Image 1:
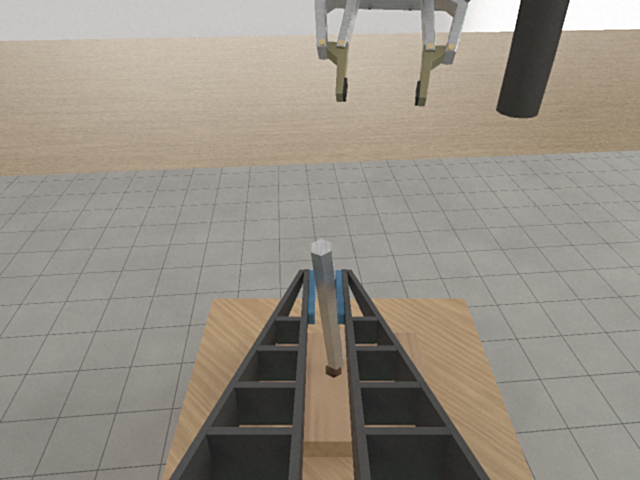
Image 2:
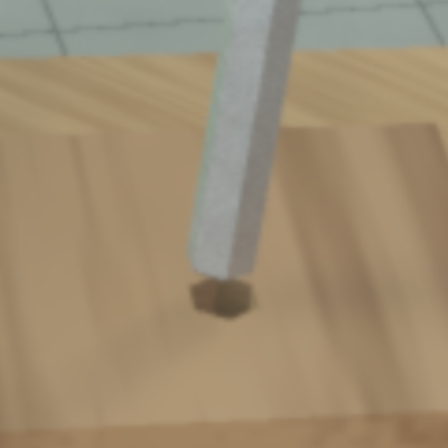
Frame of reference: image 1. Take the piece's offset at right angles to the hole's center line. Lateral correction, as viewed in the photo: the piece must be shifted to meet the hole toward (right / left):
Left

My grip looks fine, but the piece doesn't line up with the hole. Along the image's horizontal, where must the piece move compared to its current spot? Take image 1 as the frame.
To the left of it.

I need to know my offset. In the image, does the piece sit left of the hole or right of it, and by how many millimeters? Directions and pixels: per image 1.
Right of it, 1 mm

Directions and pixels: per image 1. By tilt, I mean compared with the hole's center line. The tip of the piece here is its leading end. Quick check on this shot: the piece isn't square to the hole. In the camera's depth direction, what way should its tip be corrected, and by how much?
Toward the camera, 7.0°

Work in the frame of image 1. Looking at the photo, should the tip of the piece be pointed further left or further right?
It should be pointed further left.
